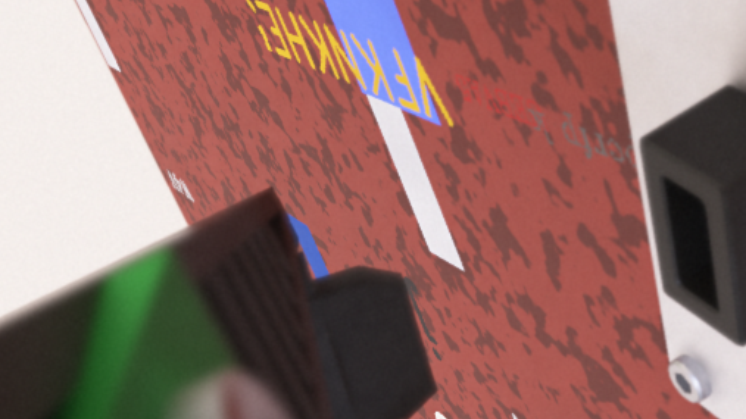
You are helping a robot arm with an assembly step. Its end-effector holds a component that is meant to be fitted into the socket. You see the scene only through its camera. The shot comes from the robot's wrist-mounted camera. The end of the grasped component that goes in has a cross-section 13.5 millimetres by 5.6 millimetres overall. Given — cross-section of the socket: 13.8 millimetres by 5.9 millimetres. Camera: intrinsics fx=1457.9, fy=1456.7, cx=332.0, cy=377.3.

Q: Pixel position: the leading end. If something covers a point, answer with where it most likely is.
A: (419, 331)
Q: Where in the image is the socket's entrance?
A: (689, 246)
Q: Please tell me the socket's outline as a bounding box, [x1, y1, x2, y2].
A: [660, 175, 718, 314]
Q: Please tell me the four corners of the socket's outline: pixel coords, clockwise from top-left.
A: (660, 175), (703, 202), (718, 314), (677, 286)
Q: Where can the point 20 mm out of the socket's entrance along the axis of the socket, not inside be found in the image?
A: (516, 357)
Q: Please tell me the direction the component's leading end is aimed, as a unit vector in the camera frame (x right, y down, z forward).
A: [0.95, -0.30, -0.05]
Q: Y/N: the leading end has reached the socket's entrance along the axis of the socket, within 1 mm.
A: no
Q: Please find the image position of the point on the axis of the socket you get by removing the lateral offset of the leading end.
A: (451, 399)
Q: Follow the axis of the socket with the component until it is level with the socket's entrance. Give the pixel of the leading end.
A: (664, 178)
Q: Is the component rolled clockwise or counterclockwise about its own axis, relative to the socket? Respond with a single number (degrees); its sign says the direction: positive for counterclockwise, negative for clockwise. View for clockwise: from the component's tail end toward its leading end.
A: 23
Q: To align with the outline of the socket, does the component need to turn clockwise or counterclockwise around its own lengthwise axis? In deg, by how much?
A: clockwise, 23 degrees
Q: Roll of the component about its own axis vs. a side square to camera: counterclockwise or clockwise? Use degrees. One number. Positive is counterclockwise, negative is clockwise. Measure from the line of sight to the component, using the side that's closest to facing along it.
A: -18
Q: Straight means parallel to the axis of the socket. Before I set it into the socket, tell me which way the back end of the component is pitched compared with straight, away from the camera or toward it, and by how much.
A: Away from the camera by 14°
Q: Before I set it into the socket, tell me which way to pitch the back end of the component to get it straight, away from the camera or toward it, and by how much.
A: Toward the camera by 14°
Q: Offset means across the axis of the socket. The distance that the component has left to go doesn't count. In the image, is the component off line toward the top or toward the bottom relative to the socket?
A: Toward the top
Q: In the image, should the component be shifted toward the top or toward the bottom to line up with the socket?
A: Toward the bottom
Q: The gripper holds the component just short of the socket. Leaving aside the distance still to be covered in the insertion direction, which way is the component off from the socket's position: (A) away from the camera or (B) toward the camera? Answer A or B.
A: B
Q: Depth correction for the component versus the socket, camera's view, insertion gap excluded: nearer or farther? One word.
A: farther
